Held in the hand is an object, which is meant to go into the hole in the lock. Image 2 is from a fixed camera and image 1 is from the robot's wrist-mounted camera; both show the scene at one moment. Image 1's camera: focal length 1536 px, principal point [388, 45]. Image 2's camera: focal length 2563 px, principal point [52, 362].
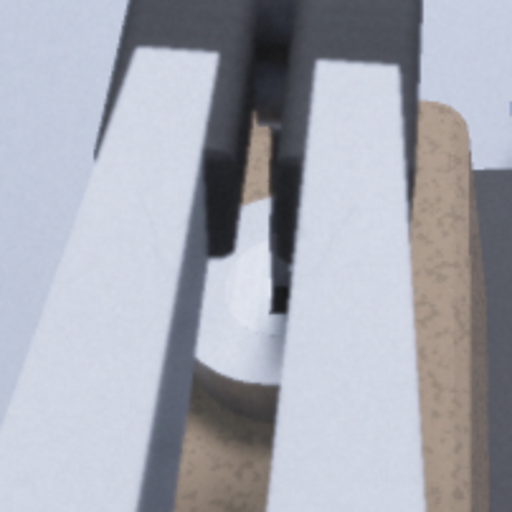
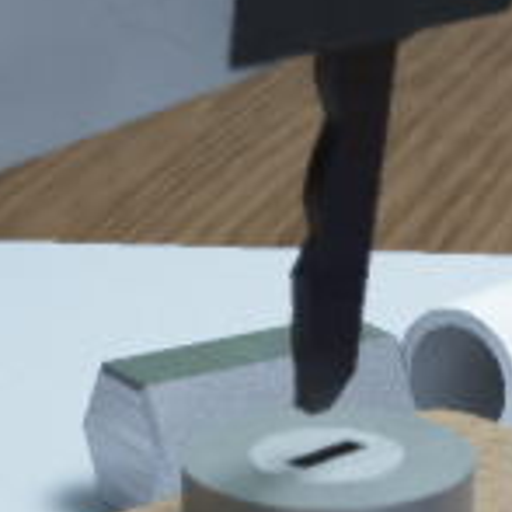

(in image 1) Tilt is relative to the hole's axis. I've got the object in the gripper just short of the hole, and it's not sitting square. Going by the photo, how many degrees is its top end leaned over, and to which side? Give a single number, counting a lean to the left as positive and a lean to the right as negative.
-9°
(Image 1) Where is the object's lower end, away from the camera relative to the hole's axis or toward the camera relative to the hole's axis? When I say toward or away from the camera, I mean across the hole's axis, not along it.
toward
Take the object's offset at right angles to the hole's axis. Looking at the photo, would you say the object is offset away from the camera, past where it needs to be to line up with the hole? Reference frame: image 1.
No
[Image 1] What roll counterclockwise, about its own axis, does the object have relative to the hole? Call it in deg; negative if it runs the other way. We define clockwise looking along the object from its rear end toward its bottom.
-1
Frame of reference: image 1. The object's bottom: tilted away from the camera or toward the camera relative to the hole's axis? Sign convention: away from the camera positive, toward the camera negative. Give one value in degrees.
3
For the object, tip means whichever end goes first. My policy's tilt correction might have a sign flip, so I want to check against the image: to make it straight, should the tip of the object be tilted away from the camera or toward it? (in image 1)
The tip should be tilted toward the camera.
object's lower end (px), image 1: [281, 277]
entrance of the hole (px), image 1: [283, 284]
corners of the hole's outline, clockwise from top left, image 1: [274, 256], [297, 255], [292, 314], [268, 315]
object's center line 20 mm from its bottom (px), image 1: [282, 167]
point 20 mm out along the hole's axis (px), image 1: [254, 178]
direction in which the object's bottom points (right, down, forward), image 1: [-0.06, 0.68, 0.73]
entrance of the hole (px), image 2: [326, 454]
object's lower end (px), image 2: [311, 407]
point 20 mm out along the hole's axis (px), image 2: [327, 240]
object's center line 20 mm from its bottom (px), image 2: [337, 198]
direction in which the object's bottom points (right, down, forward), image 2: [-0.07, 0.90, 0.43]
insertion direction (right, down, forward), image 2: [0.03, 0.95, 0.32]
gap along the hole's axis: 5.4 mm
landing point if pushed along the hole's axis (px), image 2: [311, 464]
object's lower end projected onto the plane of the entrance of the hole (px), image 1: [288, 304]
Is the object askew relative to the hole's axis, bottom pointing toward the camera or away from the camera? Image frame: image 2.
away
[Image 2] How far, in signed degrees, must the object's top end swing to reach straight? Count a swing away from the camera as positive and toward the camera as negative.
+7°
